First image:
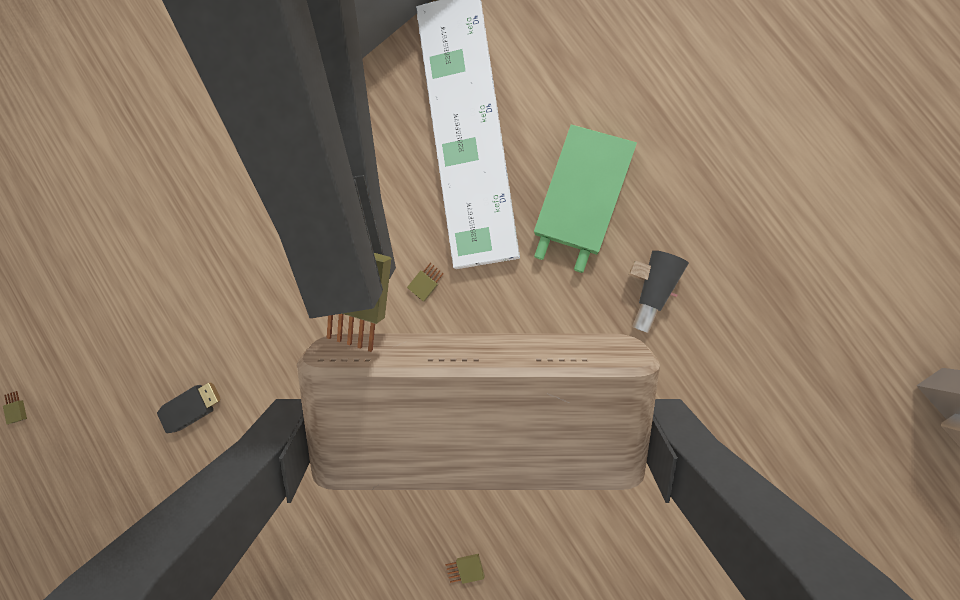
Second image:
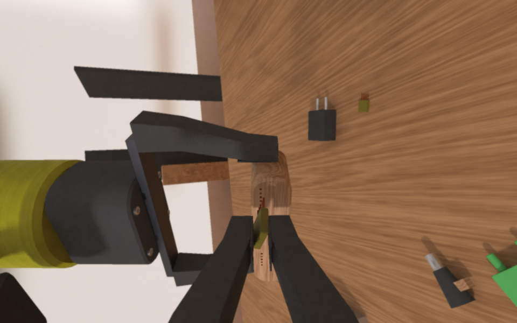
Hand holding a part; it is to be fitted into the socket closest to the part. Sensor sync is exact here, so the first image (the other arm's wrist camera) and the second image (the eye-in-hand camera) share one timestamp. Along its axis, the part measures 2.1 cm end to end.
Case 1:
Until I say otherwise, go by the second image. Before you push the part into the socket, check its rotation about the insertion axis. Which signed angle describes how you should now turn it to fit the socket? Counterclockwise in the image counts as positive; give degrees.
+17.0°

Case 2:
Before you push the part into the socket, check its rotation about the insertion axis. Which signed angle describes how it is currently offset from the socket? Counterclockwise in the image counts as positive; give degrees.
-17.0°

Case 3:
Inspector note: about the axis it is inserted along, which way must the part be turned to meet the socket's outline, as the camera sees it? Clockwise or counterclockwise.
counterclockwise

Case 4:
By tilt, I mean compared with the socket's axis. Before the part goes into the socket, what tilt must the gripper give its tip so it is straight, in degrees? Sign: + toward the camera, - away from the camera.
-9.6°

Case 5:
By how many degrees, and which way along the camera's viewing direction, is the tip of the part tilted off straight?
9.6° toward the camera

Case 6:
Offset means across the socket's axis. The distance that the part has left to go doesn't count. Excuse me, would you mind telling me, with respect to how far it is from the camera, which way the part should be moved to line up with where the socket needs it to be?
Nearer the camera

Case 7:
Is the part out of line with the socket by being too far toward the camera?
No

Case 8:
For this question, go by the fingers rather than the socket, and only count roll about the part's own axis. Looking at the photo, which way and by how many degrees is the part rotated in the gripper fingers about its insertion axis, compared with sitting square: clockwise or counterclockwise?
clockwise, 16.9°

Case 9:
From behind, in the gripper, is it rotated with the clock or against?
with
